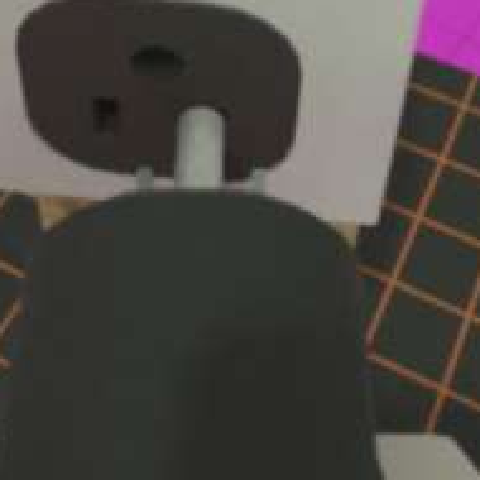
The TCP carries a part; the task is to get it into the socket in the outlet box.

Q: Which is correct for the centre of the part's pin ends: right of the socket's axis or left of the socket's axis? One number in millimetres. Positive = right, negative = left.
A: 5.8
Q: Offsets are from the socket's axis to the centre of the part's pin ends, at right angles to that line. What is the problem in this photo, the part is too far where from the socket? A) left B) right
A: B
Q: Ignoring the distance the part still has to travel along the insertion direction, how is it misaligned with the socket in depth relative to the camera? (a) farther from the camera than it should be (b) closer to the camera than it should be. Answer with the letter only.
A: b
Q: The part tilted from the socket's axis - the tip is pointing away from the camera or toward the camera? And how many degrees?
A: Away, 6 degrees
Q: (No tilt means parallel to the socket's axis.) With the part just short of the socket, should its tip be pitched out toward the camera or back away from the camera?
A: Out toward the camera
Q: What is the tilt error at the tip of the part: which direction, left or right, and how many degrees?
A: Left, 4°
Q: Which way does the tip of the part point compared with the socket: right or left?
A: Left
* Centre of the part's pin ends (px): x=201, y=154
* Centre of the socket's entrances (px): x=158, y=97
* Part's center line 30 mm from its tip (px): x=189, y=423
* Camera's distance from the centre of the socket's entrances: 13.3 cm
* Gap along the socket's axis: 7.8 mm
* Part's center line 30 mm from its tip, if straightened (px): x=163, y=436
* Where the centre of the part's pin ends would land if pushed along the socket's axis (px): x=209, y=97
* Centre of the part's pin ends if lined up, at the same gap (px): x=148, y=154
